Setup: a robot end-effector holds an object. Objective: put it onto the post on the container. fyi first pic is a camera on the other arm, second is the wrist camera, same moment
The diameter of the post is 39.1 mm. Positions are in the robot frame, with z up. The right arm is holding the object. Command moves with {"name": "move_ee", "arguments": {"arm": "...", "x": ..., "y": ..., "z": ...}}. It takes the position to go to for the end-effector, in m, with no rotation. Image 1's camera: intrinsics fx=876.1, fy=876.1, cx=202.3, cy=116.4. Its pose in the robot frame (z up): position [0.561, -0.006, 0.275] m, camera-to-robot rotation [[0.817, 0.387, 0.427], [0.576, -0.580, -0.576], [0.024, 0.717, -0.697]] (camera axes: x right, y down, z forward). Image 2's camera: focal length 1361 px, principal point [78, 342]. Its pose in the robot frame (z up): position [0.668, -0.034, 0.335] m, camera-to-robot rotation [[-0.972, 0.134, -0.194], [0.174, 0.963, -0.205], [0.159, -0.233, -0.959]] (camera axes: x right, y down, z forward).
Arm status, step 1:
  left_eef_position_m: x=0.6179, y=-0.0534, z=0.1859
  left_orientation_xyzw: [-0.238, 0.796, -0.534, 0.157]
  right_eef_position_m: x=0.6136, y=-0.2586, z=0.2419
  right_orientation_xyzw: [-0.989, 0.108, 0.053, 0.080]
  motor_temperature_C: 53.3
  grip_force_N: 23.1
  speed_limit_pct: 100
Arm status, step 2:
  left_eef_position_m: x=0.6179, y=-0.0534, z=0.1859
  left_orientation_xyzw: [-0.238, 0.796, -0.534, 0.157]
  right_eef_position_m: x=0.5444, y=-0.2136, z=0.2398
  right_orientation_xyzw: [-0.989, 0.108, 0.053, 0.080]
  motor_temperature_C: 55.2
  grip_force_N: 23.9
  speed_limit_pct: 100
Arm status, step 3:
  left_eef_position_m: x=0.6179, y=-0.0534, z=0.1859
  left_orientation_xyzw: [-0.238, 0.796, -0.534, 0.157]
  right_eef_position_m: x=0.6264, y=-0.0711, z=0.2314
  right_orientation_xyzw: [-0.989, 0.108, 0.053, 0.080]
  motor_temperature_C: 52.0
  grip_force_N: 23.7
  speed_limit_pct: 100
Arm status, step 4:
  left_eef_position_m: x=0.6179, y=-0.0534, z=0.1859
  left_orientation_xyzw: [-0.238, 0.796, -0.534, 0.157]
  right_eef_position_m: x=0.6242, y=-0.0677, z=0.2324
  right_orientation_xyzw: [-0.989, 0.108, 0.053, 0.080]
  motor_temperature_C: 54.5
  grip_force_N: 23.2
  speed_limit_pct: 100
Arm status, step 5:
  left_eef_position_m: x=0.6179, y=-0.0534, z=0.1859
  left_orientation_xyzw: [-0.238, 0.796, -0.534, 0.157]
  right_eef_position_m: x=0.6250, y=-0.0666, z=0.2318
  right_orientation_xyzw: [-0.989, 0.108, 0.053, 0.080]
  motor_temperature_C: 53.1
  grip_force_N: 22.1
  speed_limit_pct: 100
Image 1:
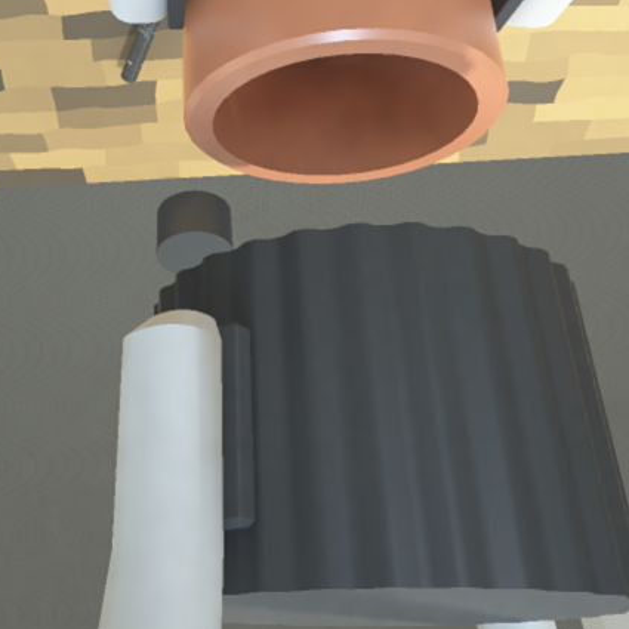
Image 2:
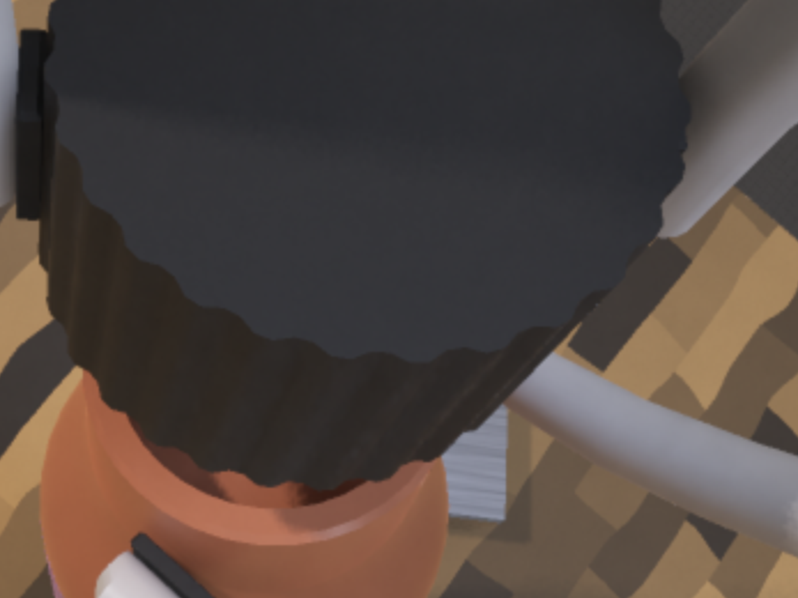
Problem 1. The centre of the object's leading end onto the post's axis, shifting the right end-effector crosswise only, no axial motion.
{"name": "move_ee", "arguments": {"arm": "right", "x": 0.6252, "y": -0.0660, "z": 0.2319}}
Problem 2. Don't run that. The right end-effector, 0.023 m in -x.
{"name": "move_ee", "arguments": {"arm": "right", "x": 0.6020, "y": -0.0666, "z": 0.2318}}
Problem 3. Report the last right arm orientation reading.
[-0.989, 0.108, 0.053, 0.080]
